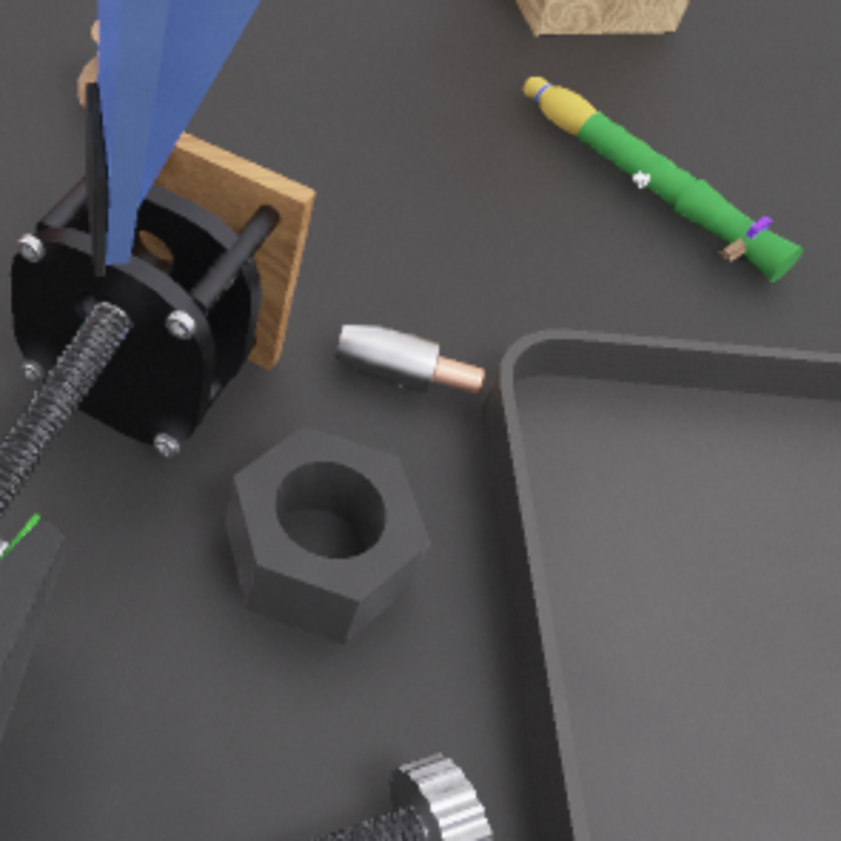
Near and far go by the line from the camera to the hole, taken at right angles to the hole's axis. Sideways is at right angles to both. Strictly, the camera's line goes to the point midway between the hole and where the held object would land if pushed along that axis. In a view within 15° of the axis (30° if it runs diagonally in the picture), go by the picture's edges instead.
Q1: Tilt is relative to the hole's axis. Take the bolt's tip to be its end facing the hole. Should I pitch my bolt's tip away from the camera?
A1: Yes.
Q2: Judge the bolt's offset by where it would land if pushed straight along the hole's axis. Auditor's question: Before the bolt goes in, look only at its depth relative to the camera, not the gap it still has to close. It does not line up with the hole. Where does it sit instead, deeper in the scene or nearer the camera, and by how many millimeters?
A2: Nearer the camera, 4.4 mm
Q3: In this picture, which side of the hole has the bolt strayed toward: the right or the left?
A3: It has strayed toward the right.
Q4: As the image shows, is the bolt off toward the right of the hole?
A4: Yes
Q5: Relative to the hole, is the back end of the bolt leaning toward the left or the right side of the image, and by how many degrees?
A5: Toward the right side, 5.7 degrees
